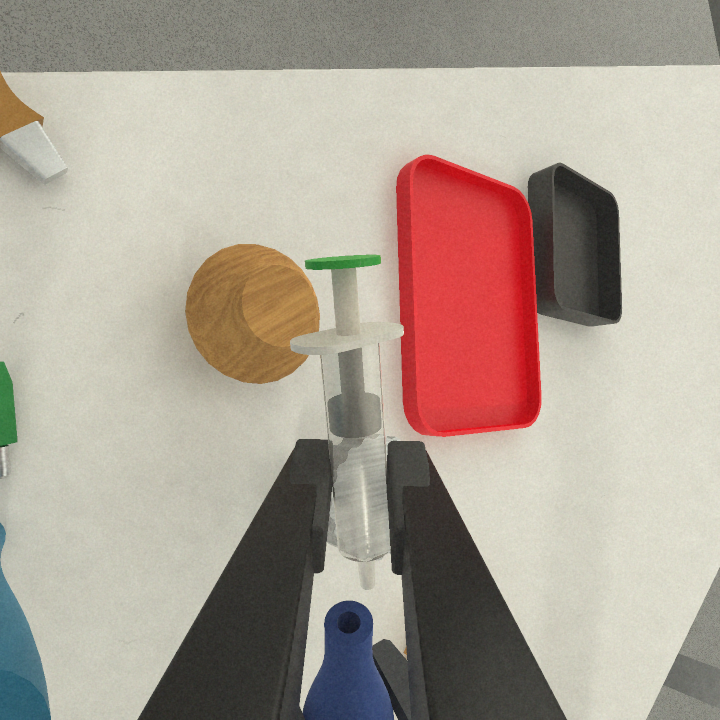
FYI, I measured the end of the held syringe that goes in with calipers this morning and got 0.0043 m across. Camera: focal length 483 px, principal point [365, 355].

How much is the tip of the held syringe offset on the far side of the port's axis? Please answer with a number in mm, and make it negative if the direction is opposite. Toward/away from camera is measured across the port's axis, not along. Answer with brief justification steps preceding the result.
Tip at [367, 584], port at [348, 622]
Gap along the axis ≈ 2.9 mm
Pushed straight in, it lands at [367, 593]
Its miss has a component of 29.6 px away from the camera
Scale that way ≈ 3.94 px/mm
Offset = 29.6 / 3.94 = 7.5 mm
Final answer: 7.5

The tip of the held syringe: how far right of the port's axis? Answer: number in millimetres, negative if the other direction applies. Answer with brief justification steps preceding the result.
Tip at [367, 584], port at [348, 622]
Gap along the axis ≈ 2.9 mm
Pushed straight in, it lands at [367, 593]
Its miss has a component of 18.2 px right
Scale that way ≈ 4.34 px/mm
Offset = 18.2 / 4.34 = 4.2 mm
Final answer: 4.2

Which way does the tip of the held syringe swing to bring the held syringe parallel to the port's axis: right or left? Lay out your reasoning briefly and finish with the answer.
Tip at [367, 584]
50 mm back along its center line: [352, 382]
If it were straight, that would be at [374, 402]
The difference has a component of 22.4 px left
At about 5.03 px/mm, that's 22.4 / 5.03 = 4.5 mm
Its back end leans asin(4.5 / 50) = 5° that way, so its tip points right
Final answer: left

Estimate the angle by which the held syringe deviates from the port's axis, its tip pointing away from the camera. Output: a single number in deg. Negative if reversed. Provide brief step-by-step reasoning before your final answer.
If it were straight, the held syringe would be seen about 39° from end-on
It's seen about 50° from end-on
Its back end leans 50 - 39 = 11° away from the camera, so its tip points toward the camera
Final answer: -11

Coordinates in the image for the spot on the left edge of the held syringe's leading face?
[360, 585]

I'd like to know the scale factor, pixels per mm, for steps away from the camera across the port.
4.2

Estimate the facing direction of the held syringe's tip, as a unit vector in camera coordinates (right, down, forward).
[0.07, 0.96, 0.26]
